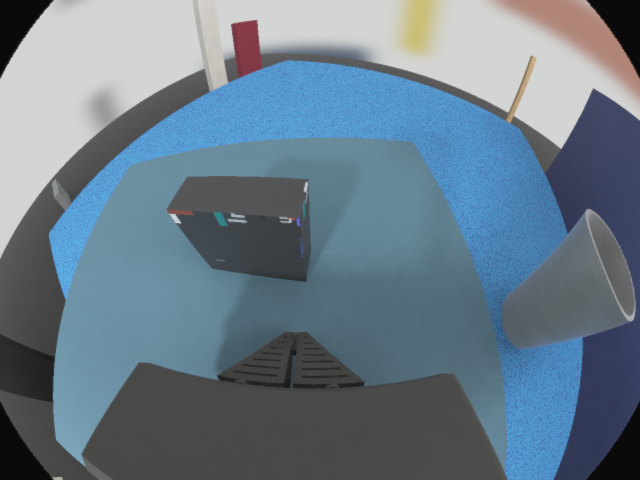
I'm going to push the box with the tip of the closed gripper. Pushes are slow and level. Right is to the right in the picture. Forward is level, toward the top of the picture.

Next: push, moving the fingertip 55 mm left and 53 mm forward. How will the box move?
It slides, and turns clockwise by about 15° (seen from above).

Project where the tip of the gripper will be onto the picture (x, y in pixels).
(223, 252)
